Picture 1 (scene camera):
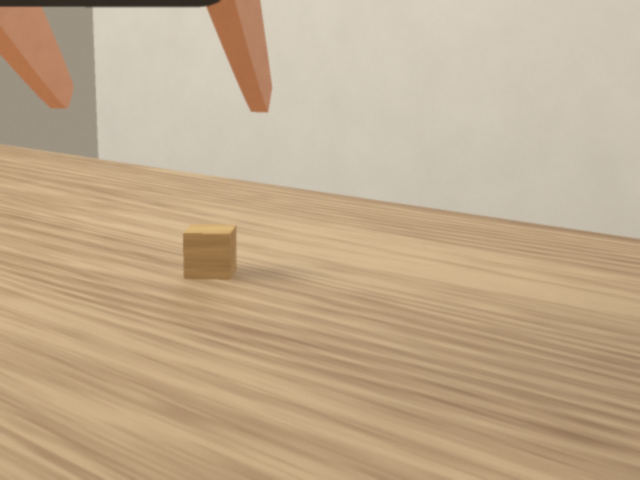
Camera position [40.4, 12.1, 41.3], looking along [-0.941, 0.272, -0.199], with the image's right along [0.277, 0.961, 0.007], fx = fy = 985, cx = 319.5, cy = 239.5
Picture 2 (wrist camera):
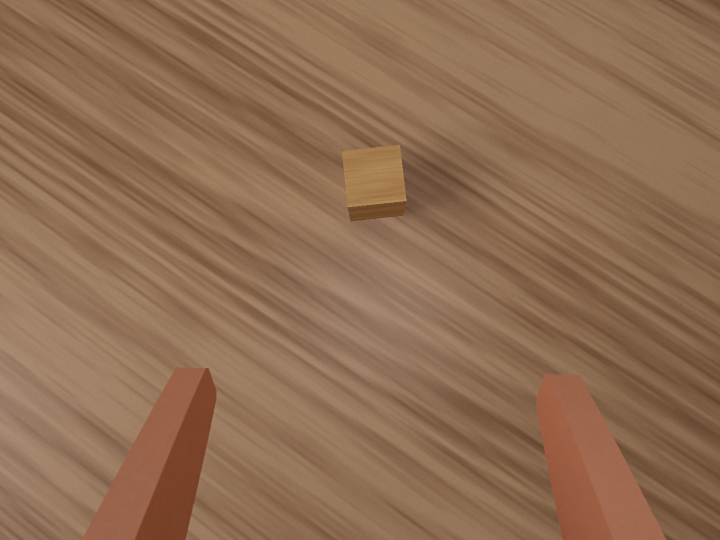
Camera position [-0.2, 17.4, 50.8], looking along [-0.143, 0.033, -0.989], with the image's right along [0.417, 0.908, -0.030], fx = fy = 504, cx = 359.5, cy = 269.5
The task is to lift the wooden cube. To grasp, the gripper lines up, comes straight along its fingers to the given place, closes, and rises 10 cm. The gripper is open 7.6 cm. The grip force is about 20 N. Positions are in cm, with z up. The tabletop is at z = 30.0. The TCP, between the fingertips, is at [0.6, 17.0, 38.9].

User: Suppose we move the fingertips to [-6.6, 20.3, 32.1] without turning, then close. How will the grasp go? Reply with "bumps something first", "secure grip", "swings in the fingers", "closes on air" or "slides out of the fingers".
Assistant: secure grip

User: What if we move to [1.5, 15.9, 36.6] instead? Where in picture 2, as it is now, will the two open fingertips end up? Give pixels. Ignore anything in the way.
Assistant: [215, 422] and [494, 428]

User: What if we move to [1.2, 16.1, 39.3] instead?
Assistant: [180, 422] and [525, 429]
